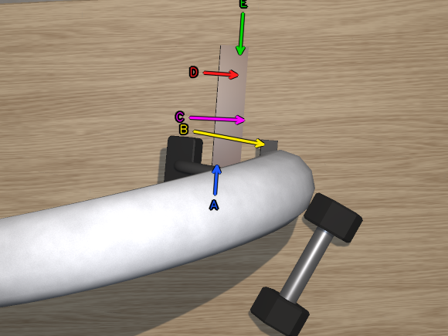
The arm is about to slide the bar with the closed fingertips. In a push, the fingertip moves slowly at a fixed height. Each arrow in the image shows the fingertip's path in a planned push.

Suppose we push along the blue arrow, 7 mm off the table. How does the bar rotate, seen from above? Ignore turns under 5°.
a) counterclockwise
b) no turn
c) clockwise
b
